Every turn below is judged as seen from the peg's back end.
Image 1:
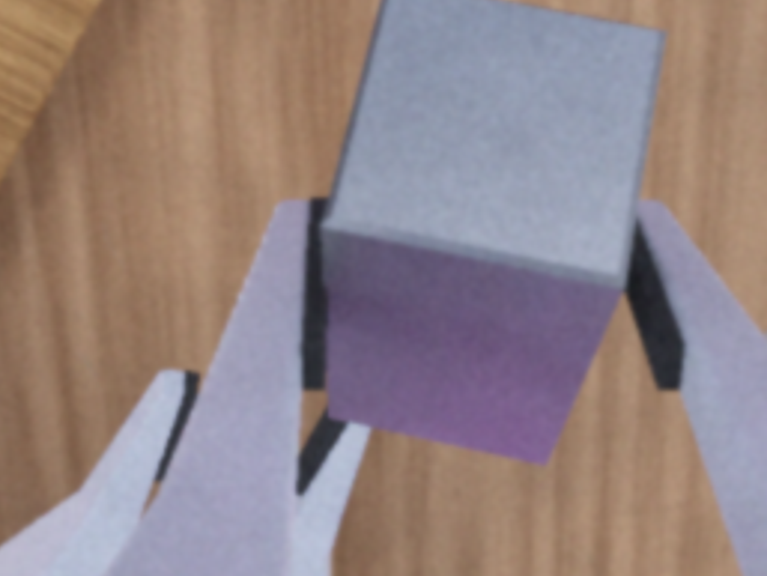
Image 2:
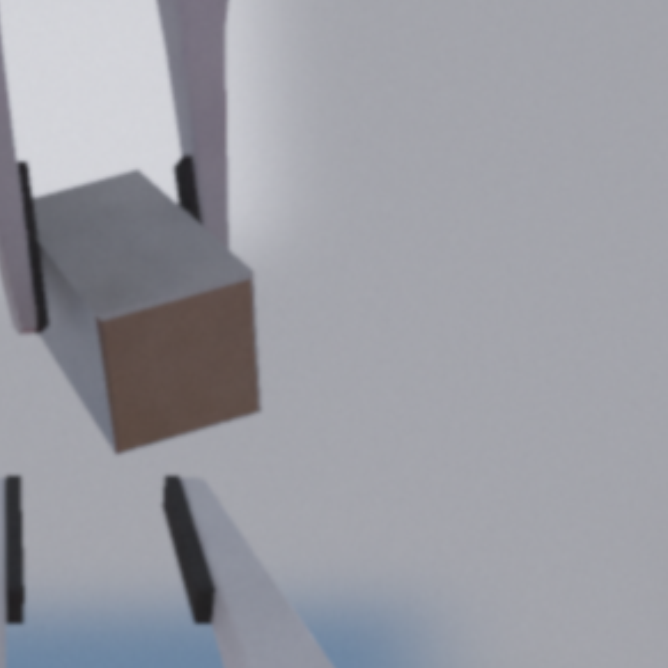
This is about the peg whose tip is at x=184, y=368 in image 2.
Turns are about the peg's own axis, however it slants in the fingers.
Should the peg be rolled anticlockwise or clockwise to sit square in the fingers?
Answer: Anticlockwise
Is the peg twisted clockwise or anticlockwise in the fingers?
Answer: Clockwise
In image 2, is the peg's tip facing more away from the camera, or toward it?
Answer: Toward
